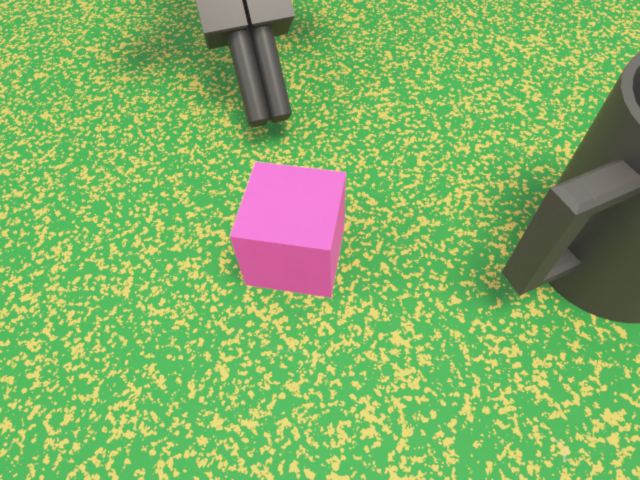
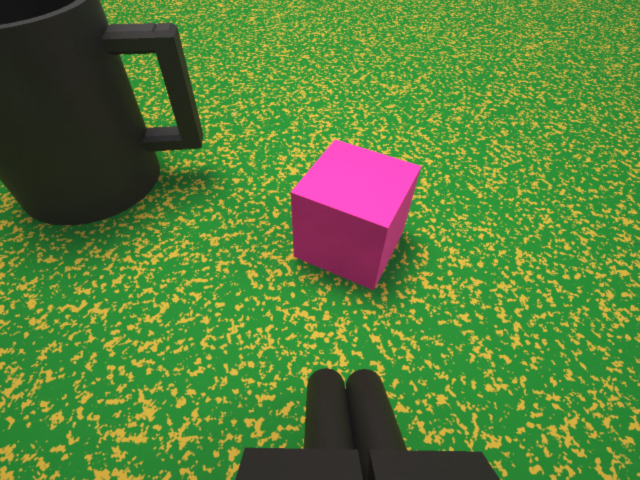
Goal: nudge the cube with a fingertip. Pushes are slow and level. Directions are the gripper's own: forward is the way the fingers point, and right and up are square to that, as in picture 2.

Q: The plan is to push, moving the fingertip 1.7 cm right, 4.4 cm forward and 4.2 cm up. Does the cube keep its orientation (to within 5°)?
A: No.
